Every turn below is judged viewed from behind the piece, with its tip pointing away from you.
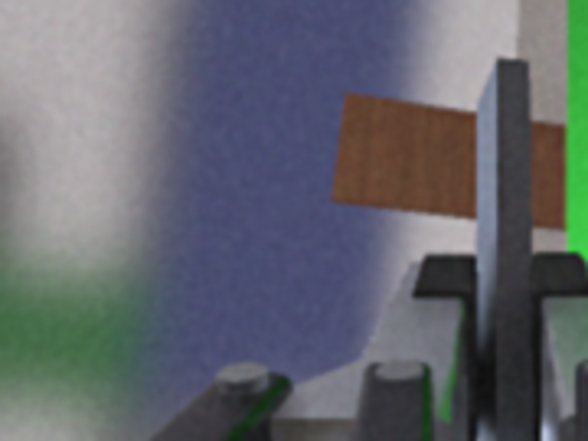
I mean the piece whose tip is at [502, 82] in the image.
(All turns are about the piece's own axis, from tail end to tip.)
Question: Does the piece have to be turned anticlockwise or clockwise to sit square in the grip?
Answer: anticlockwise
